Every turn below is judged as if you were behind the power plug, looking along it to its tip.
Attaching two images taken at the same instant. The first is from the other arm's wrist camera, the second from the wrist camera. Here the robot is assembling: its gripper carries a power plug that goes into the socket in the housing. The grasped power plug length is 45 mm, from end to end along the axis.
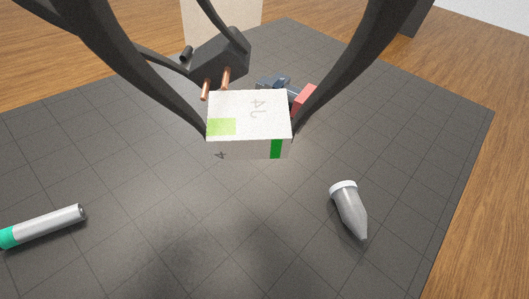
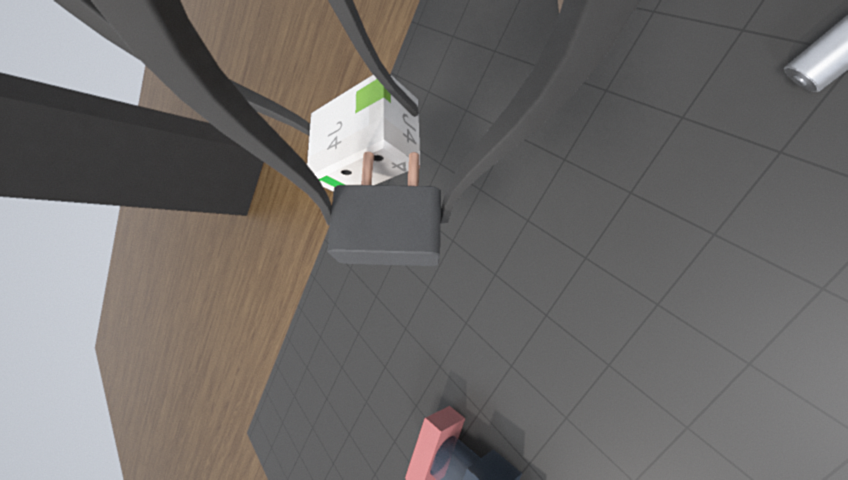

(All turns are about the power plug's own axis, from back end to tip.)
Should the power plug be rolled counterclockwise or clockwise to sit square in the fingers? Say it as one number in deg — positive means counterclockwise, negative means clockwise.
-4
